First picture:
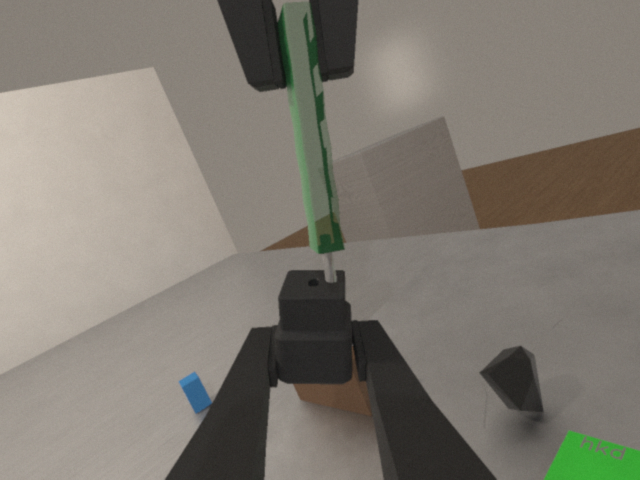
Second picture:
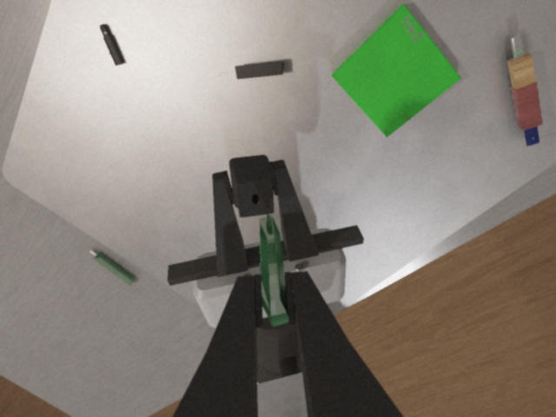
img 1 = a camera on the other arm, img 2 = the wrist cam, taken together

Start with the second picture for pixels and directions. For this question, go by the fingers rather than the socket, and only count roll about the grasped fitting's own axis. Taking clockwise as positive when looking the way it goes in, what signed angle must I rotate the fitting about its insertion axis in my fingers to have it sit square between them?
17.3°
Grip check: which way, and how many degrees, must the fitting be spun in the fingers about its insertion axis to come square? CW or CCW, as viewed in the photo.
CW 17.3°
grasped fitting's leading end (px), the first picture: (331, 280)
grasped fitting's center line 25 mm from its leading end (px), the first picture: (315, 171)
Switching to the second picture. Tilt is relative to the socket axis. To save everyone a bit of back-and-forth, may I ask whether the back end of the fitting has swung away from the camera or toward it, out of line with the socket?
Toward
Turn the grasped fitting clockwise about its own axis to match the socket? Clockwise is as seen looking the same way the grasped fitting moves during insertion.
yes
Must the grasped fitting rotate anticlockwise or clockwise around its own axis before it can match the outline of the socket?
clockwise
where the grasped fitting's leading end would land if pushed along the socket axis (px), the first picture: (331, 296)
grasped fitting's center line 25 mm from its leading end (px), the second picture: (271, 249)
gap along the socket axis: 4 mm
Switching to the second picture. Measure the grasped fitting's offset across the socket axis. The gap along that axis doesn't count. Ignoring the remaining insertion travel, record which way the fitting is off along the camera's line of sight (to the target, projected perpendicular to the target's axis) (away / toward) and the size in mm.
Away, 9 mm
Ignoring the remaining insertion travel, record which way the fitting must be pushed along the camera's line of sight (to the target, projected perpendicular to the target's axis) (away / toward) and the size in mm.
Toward, 9 mm
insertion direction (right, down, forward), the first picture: [0.03, 0.96, 0.29]
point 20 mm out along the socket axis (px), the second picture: (262, 226)
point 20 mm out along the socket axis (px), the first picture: (310, 205)
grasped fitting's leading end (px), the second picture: (268, 218)
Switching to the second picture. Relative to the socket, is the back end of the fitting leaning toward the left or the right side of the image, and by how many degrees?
Toward the left side, 5.6 degrees
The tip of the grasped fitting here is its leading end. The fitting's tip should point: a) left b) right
a
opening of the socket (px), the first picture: (313, 282)
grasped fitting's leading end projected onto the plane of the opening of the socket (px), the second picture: (267, 213)
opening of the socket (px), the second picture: (255, 199)
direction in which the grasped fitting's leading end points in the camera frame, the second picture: [-0.06, -0.45, 0.89]
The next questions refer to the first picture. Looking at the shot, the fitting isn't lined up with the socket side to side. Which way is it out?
Right
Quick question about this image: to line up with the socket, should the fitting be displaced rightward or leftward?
It should be displaced leftward.
